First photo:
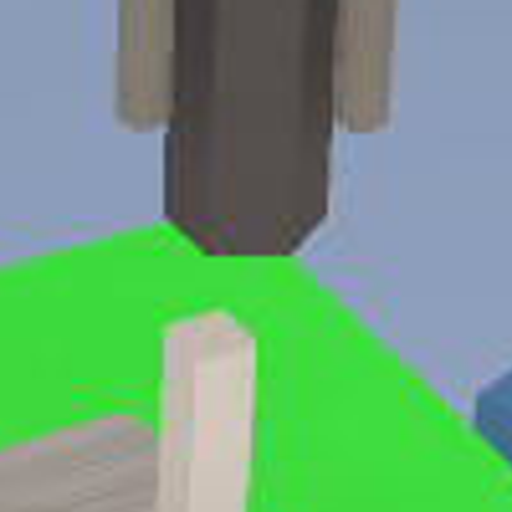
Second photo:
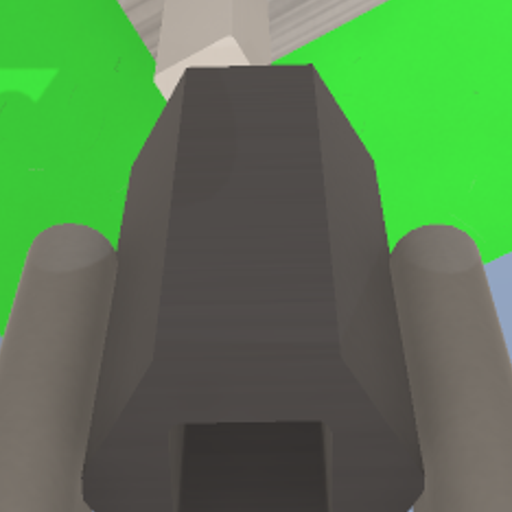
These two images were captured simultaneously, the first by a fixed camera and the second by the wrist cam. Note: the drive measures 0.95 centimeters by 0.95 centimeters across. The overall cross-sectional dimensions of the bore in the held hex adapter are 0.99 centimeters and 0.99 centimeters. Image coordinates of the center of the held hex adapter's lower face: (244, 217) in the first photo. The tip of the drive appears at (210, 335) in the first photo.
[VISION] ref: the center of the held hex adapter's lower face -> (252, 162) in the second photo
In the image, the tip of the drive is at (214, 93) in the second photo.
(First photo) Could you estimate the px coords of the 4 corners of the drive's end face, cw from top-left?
(163, 327), (222, 309), (258, 344), (198, 362)

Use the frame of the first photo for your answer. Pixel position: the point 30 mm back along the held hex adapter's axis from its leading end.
(253, 25)

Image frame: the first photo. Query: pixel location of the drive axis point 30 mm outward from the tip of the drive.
(221, 149)

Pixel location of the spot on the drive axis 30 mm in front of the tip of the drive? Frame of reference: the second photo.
(209, 227)

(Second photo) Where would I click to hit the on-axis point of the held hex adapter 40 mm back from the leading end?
(251, 429)

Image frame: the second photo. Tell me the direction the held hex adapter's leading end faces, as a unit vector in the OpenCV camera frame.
[0.02, -0.49, 0.87]

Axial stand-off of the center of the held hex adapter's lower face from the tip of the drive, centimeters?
1.88 cm

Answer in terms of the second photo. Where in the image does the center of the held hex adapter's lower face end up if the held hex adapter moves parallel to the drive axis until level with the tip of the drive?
(250, 85)

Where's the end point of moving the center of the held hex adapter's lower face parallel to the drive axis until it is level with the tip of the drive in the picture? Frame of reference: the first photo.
(237, 333)

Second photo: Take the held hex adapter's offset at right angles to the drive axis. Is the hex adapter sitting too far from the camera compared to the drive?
No

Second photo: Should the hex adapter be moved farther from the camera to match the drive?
Yes

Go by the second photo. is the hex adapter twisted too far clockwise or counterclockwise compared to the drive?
clockwise

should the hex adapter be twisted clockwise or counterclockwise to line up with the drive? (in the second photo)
counterclockwise

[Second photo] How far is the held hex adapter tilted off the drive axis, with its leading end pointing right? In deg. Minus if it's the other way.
+1
